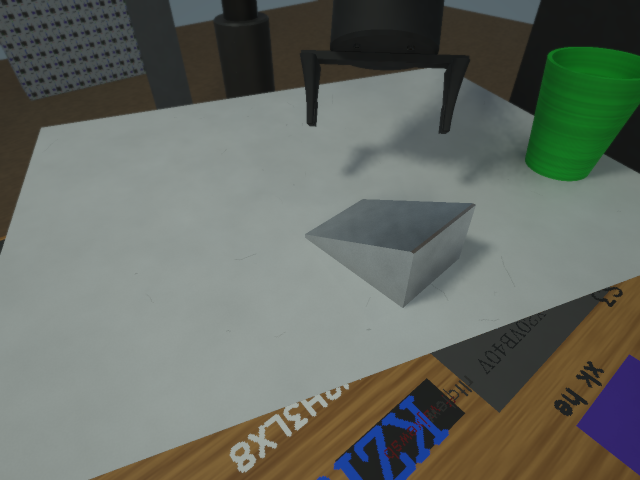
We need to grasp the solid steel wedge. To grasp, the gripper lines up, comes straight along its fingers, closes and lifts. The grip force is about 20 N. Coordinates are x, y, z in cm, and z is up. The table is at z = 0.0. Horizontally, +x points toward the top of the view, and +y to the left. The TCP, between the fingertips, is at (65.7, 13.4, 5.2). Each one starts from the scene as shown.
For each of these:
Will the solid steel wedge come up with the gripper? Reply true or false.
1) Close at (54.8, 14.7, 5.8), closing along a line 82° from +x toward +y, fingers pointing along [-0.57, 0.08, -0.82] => false
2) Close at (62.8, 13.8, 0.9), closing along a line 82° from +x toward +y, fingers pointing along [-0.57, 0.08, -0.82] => false
